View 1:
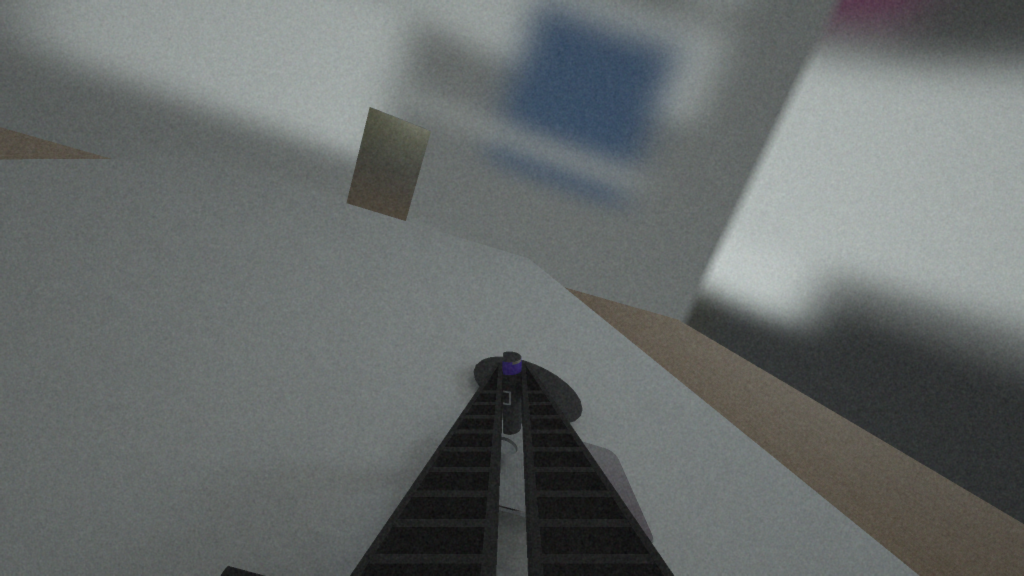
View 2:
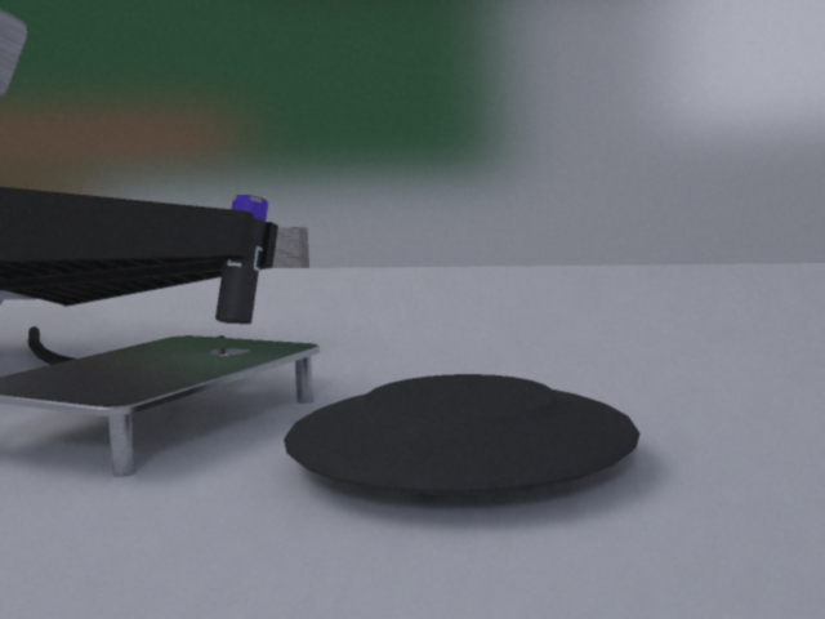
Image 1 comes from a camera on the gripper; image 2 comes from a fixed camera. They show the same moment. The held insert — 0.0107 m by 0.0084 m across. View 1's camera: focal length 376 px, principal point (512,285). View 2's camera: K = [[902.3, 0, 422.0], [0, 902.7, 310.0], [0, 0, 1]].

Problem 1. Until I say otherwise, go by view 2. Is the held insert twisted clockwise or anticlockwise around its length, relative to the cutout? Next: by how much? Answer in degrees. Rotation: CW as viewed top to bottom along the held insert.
clockwise, 1.6°
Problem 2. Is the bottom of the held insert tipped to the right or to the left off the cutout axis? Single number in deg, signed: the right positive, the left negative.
-11.5
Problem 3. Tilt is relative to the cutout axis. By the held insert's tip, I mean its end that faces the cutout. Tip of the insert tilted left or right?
Left
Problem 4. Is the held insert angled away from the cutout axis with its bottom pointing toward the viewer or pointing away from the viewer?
toward
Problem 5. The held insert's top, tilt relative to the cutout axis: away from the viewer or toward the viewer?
away
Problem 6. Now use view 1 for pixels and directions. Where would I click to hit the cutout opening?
(505,445)
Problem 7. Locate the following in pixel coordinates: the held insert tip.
(509,428)
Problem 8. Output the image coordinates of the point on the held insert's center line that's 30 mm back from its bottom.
(509,371)
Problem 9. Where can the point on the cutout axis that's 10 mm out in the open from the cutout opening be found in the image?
(512,427)
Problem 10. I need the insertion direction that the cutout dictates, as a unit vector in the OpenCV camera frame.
[-0.33, 0.92, 0.22]
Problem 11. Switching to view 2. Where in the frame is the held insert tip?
(233,322)
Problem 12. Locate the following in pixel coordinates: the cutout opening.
(229,351)
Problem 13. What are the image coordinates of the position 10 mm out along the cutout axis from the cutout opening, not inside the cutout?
(227,317)
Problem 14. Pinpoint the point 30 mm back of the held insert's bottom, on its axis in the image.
(247,223)
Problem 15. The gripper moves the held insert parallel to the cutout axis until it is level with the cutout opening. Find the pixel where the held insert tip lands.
(235,350)
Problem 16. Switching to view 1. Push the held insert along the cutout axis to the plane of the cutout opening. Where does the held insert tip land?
(503,443)
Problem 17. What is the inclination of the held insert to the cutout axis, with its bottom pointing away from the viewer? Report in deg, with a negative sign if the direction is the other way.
5.9
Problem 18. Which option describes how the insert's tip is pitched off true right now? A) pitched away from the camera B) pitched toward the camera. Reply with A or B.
A
